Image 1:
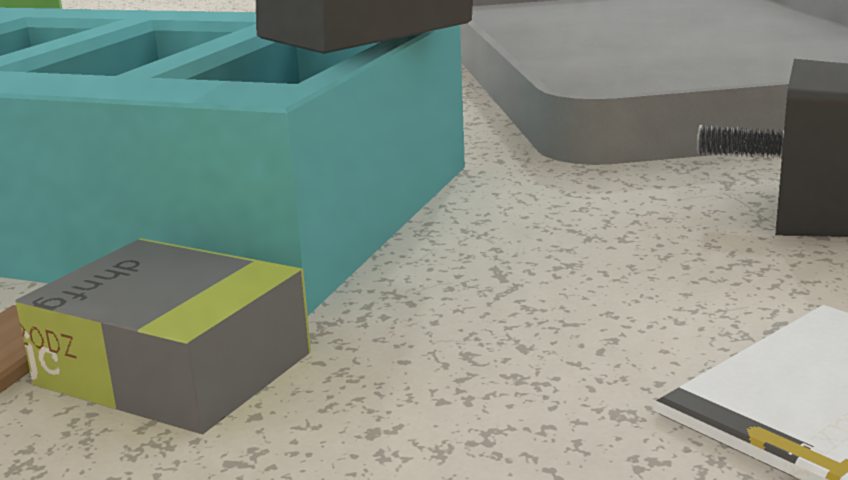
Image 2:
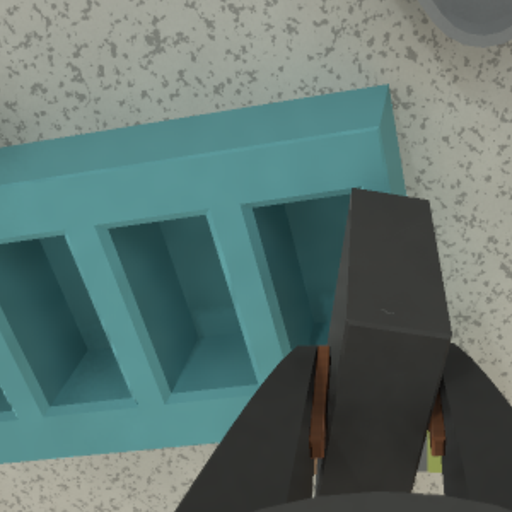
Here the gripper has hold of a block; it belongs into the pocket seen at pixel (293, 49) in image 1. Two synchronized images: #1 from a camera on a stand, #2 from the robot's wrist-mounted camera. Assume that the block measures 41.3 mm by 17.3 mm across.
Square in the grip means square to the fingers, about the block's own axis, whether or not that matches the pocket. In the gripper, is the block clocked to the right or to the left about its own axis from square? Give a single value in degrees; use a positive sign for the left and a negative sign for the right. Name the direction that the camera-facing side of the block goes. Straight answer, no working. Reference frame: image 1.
10.6

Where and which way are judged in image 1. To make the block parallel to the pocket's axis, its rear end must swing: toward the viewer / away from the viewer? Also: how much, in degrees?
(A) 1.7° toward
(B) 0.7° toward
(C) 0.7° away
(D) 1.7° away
D

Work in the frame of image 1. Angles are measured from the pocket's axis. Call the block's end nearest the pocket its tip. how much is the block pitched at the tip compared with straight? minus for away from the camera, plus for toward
-1.7°

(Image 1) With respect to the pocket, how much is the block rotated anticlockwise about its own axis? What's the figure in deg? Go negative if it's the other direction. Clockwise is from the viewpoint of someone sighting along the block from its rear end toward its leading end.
-19.7
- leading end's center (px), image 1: [369, 30]
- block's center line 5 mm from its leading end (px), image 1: [369, 4]
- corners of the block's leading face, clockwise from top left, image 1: [261, 38], [406, 11], [467, 23], [323, 53]
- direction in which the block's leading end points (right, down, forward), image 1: [-0.03, 0.92, 0.39]
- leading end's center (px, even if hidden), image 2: [375, 276]
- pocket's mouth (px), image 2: [324, 297]
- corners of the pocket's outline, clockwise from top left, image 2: [250, 211], [355, 196], [390, 374], [298, 384]
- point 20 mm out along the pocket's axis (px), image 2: [313, 340]
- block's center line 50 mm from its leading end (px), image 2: [377, 395]
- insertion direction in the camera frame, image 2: [0.07, -0.57, 0.82]
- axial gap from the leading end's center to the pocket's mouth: 3 mm
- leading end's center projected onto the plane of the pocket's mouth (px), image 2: [375, 270]
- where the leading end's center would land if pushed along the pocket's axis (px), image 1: [370, 45]
